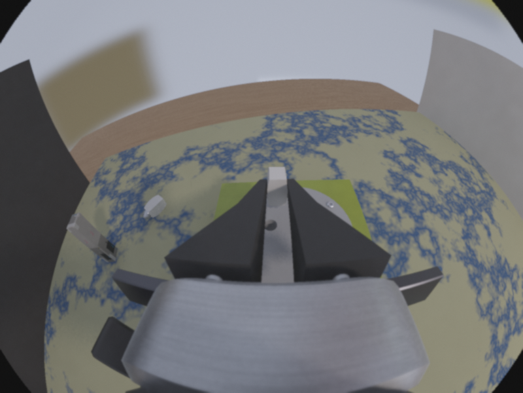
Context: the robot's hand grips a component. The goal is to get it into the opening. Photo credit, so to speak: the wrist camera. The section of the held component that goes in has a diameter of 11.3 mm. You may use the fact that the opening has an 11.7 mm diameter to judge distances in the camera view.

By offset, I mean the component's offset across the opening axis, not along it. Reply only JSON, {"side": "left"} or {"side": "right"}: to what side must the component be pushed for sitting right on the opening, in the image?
{"side": "left"}
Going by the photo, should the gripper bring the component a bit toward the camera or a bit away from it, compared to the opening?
A bit toward the camera, 15.5 mm.
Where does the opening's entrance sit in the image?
[270, 225]
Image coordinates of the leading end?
[276, 206]
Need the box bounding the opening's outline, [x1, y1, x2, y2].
[263, 219, 277, 230]
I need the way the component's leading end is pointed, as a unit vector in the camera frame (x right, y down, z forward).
[0.04, 0.68, 0.73]
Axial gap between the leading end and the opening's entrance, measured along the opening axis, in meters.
0.0057 m
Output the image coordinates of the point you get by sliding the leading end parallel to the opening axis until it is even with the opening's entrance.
[276, 210]
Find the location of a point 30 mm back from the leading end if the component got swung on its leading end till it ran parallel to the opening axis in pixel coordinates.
[275, 181]
